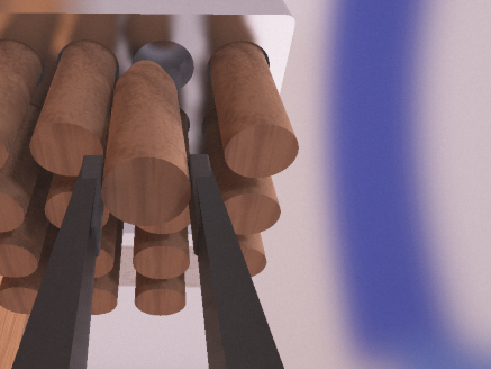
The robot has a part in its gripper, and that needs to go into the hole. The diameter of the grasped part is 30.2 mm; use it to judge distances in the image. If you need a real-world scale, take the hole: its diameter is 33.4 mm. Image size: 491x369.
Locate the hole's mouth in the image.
(162, 67)

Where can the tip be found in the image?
(145, 77)

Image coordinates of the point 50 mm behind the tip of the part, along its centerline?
(145, 130)

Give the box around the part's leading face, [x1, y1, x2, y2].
[126, 60, 164, 94]

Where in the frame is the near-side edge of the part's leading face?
(145, 60)

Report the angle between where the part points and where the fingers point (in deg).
7°

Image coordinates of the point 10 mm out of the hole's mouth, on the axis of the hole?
(163, 78)

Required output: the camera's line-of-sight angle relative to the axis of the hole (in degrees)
32°

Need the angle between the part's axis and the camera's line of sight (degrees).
26°

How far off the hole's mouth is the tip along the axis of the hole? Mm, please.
9.4 mm

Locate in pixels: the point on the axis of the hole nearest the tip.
(163, 77)

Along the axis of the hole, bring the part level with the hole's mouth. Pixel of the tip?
(145, 68)

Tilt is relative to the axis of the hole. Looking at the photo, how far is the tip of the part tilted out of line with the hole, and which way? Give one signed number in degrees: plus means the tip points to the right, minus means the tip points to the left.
-2°

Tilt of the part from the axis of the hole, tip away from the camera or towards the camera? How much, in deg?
away, 8°

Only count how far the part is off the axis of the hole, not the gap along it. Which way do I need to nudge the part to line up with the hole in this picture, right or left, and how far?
Right, 9.1 mm

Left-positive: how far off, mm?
9.1 mm
